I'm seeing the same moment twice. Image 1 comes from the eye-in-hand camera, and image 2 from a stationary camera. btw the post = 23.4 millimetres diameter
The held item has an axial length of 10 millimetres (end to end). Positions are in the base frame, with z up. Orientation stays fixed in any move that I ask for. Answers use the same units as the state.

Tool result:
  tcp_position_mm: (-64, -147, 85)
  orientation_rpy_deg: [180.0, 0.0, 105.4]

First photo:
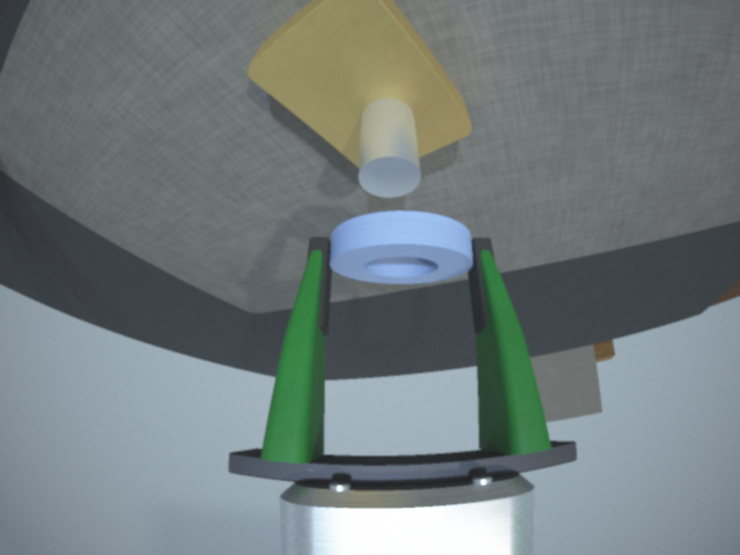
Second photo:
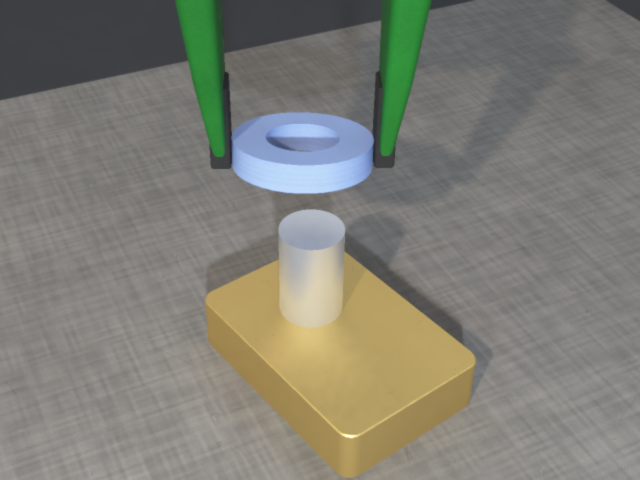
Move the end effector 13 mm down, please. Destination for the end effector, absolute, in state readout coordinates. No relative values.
(-64, -147, 72)
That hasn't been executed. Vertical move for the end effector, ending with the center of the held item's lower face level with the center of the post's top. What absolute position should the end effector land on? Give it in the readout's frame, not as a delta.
(-64, -147, 59)
